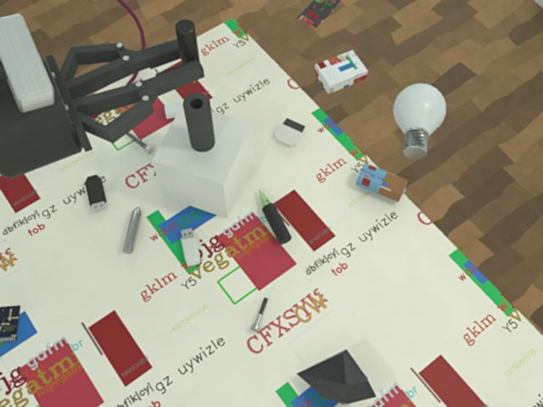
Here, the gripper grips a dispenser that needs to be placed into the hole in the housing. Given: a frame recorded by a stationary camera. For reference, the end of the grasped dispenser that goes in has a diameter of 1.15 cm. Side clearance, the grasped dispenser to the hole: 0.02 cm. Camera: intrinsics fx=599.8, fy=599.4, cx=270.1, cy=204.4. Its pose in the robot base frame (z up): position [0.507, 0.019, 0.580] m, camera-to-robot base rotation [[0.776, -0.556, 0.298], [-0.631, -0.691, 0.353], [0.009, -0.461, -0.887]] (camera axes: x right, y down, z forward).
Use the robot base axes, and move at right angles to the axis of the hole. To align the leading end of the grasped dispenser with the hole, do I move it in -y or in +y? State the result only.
+y
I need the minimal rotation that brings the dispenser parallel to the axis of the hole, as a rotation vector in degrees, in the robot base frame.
[0, 0, 0]
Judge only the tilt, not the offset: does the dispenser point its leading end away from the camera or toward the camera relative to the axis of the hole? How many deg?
0°
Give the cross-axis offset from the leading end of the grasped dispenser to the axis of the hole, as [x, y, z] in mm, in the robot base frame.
[0.8, 3.2, 0.0]
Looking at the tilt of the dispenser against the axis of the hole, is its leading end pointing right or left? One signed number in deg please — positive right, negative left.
0
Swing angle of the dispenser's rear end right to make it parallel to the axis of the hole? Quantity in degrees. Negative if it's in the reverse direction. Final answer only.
0
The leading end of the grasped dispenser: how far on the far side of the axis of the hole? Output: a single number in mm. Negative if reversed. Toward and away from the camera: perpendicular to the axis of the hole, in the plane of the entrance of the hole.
-3.2
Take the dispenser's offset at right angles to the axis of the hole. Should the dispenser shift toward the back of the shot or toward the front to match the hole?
Toward the back
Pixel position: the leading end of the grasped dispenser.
(193, 82)
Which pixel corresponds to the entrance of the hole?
(196, 103)
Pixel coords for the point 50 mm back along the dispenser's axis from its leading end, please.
(187, 41)
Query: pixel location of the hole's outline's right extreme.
(203, 102)
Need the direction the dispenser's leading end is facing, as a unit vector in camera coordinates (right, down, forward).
[-0.01, 0.46, 0.89]
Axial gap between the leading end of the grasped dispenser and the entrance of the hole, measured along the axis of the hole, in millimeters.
34.3 mm
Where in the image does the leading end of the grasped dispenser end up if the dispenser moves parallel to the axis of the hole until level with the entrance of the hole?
(197, 106)
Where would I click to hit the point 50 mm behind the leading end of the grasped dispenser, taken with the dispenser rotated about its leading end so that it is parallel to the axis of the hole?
(187, 41)
